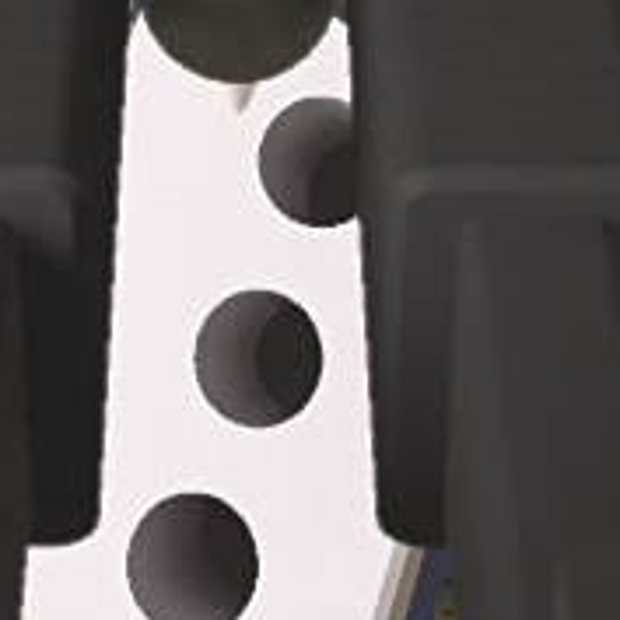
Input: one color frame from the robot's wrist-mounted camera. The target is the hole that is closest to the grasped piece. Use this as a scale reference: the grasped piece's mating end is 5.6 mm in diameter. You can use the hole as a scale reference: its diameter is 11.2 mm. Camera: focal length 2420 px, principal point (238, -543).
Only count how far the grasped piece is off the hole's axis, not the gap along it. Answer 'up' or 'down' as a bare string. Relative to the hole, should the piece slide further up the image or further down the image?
up
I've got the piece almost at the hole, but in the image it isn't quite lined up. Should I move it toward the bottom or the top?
top
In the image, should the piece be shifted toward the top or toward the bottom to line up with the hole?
Toward the top
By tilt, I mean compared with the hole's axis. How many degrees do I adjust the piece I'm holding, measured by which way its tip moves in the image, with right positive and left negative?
7°
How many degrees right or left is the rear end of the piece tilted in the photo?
7° right.
